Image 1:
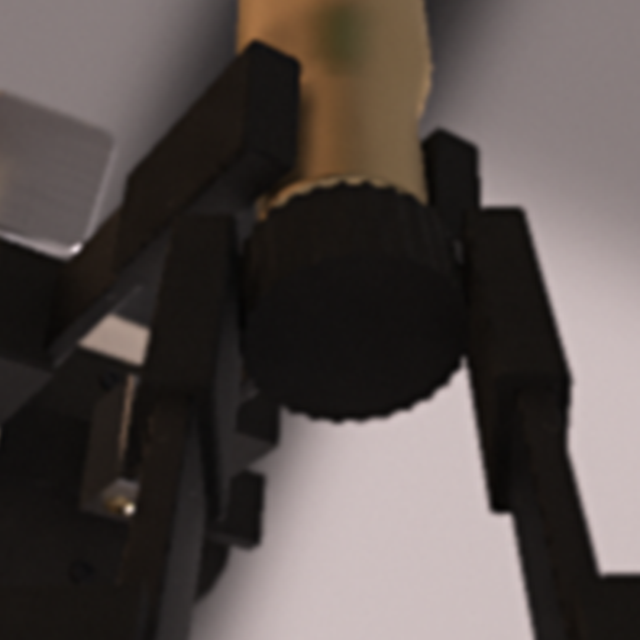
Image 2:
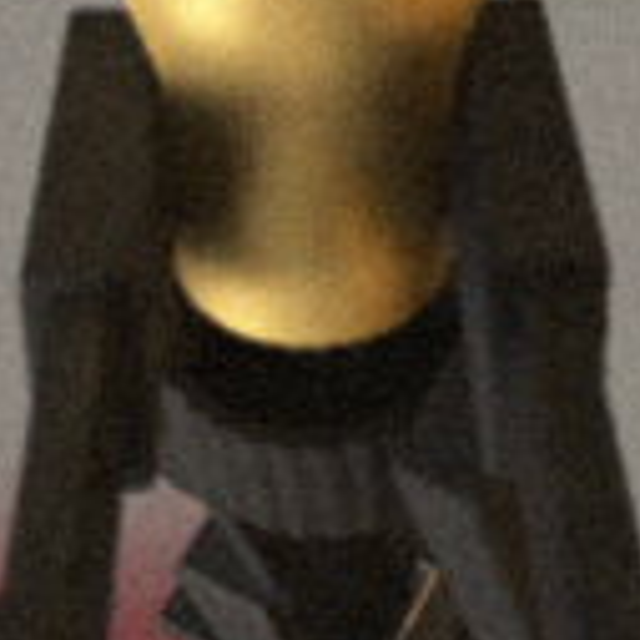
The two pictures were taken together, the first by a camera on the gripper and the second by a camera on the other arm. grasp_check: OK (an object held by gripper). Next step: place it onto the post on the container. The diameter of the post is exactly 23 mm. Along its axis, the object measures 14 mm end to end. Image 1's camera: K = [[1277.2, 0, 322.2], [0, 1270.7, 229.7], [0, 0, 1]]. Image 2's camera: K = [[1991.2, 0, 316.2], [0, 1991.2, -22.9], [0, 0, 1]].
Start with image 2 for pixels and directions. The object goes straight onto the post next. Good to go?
No. Tilt the object's tail end 3° to the left and 11° toward the viewer, pivoting on its leading end. Then push it straight on.
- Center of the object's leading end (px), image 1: x=345, y=269
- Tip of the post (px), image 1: x=343, y=234
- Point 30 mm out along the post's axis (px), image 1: x=355, y=425
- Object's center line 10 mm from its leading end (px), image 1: x=354, y=320
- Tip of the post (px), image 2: x=313, y=251
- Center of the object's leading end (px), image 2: x=315, y=305
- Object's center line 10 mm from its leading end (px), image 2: x=323, y=370
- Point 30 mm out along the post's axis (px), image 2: x=321, y=494
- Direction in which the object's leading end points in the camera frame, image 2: [-0.08, -0.70, -0.71]
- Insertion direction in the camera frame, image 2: [-0.02, -0.83, -0.56]
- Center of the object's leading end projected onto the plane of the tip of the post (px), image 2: x=313, y=251
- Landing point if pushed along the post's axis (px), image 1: x=343, y=234

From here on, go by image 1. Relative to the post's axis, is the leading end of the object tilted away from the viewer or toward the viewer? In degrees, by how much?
11° away

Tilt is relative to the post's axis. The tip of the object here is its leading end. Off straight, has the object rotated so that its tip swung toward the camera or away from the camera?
Away from the camera
